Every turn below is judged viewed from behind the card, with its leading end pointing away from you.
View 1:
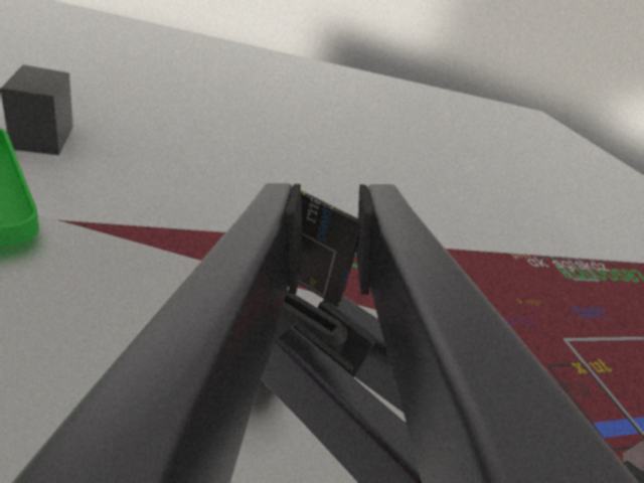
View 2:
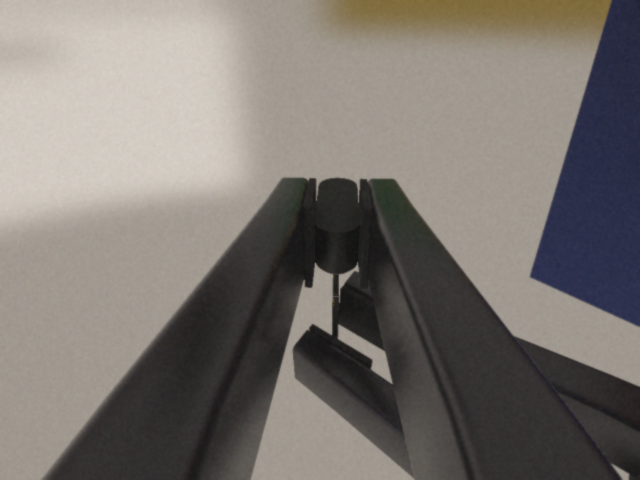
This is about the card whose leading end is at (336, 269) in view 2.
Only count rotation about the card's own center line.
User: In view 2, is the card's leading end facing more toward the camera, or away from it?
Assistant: toward

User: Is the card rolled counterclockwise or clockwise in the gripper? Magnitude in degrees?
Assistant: 33 degrees clockwise

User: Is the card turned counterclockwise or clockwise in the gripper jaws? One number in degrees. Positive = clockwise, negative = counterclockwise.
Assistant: 33
